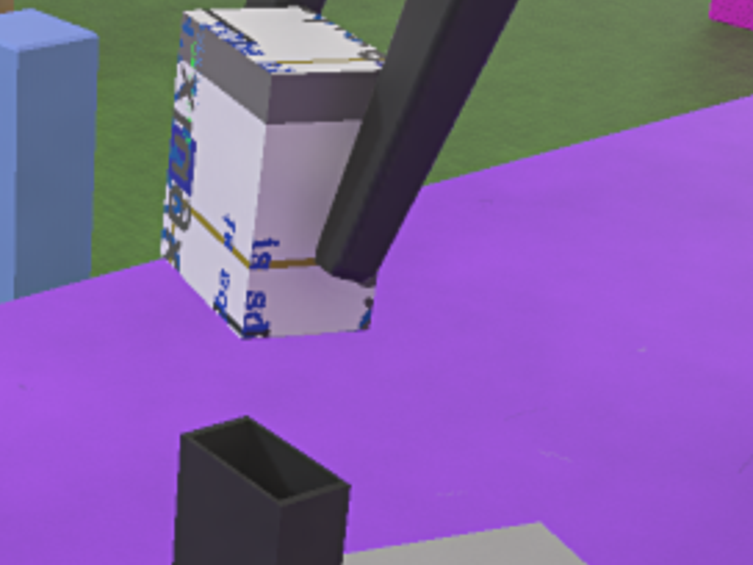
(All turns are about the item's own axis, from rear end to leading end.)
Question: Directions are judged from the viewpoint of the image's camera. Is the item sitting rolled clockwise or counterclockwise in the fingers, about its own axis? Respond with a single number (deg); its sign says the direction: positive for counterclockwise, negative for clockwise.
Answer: 0
